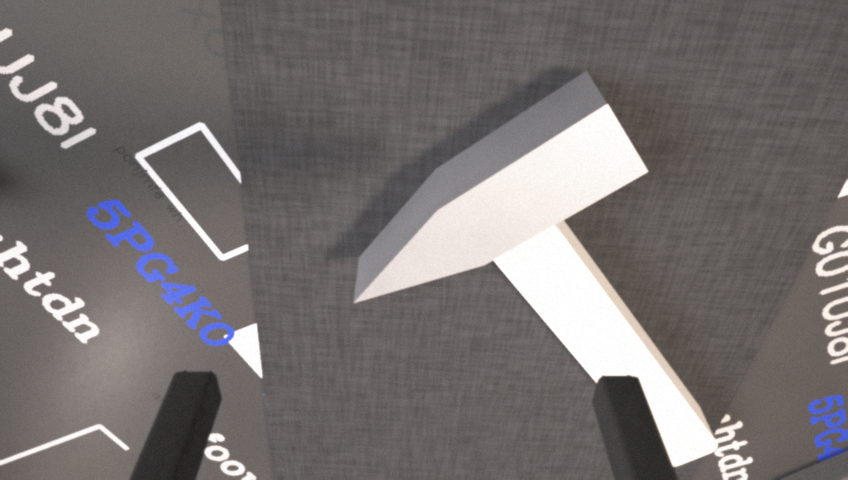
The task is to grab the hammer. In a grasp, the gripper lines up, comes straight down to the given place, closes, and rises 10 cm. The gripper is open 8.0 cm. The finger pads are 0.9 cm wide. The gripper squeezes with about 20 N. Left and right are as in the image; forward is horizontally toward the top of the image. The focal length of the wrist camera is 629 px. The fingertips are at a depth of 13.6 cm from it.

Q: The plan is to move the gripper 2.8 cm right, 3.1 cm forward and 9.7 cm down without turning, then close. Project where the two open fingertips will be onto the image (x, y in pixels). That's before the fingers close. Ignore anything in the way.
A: (370, 77) and (623, 82)

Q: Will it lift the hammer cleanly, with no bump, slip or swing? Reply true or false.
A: false
